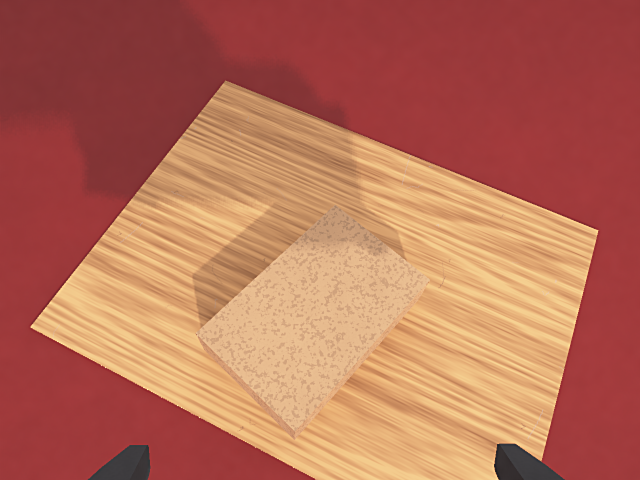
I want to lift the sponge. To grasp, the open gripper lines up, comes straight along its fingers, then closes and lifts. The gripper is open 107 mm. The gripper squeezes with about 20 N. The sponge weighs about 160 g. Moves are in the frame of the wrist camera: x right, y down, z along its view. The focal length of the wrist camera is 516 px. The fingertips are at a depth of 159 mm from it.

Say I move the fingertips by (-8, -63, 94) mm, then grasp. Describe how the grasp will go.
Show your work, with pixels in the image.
Open fingertips: (197, 245) and (415, 248)
Their height above the table: 49 mm
Way in: clear.
Between the pads: nothing. They close 24 mm short of it.
Answer: The fingers miss it, and close on air.

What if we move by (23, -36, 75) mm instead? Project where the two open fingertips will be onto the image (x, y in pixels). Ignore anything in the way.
(256, 306) and (491, 308)

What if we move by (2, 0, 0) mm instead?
(157, 456) and (502, 455)
